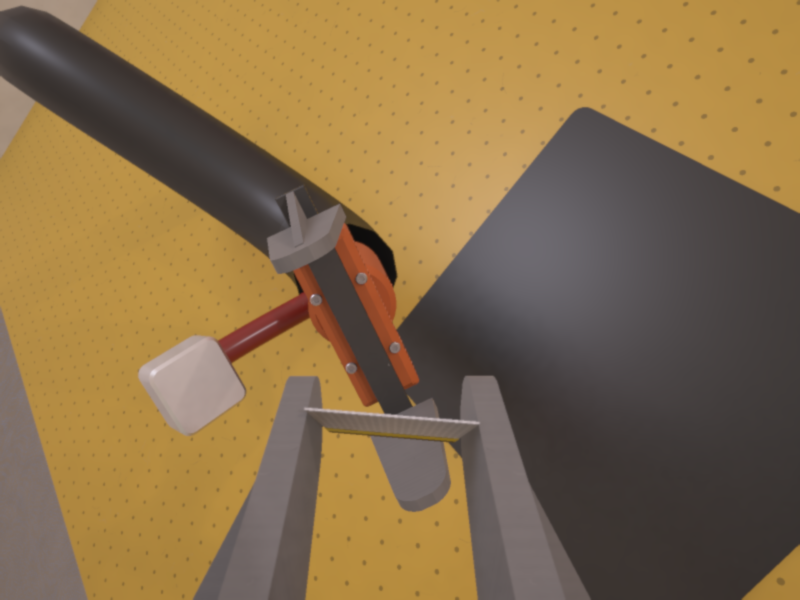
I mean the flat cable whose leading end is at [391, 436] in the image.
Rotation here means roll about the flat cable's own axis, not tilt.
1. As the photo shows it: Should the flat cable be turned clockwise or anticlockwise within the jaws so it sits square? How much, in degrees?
Anticlockwise, 5°
